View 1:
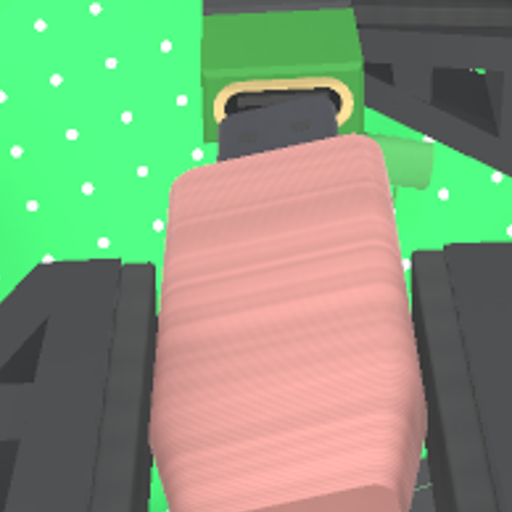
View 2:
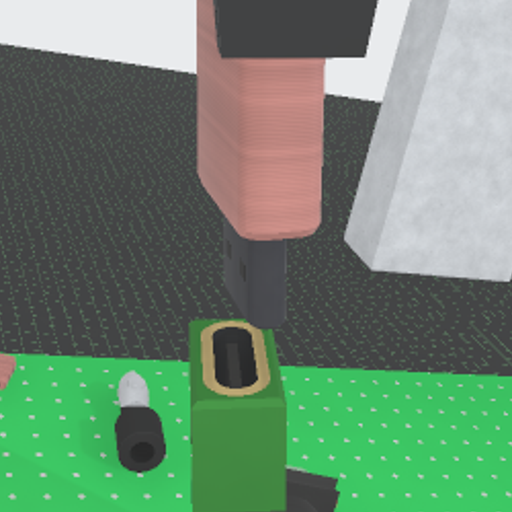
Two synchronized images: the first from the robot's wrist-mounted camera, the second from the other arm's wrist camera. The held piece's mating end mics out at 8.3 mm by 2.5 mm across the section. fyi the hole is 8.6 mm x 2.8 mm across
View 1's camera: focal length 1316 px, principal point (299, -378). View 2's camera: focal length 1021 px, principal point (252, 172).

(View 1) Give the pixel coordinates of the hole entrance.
(283, 106)
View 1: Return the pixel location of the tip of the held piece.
(277, 118)
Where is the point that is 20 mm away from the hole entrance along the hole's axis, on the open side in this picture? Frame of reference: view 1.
(300, 308)
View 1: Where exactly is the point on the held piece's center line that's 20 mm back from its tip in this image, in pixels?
(285, 333)
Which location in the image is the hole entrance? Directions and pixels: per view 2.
(234, 356)
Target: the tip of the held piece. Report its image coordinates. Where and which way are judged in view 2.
(253, 304)
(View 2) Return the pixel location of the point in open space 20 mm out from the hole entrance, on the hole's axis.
(233, 61)
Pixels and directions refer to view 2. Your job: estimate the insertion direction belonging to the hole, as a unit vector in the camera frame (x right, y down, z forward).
[0.00, 0.95, 0.32]
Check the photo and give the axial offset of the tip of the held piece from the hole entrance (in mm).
3
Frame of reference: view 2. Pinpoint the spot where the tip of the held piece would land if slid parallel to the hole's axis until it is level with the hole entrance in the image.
(253, 351)
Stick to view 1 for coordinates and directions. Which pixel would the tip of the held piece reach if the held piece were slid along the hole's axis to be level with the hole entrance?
(274, 89)
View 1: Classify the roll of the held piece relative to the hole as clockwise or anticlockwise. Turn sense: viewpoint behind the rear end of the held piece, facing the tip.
Anticlockwise
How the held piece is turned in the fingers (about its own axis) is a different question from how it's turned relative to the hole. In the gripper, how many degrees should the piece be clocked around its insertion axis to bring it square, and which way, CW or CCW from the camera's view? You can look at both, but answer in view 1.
11° CW
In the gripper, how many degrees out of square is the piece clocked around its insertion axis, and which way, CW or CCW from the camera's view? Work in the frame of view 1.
11° CCW
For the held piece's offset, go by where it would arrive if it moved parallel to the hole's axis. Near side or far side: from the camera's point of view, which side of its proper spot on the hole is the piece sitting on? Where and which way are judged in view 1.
Near side
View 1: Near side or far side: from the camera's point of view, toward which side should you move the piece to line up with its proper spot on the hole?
Far side
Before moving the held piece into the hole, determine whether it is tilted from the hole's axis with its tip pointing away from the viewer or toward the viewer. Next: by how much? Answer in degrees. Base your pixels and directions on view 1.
0°
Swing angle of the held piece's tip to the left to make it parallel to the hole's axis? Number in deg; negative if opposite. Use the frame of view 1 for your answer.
1
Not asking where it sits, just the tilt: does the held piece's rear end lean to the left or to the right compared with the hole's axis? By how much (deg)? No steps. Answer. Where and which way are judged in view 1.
1° left
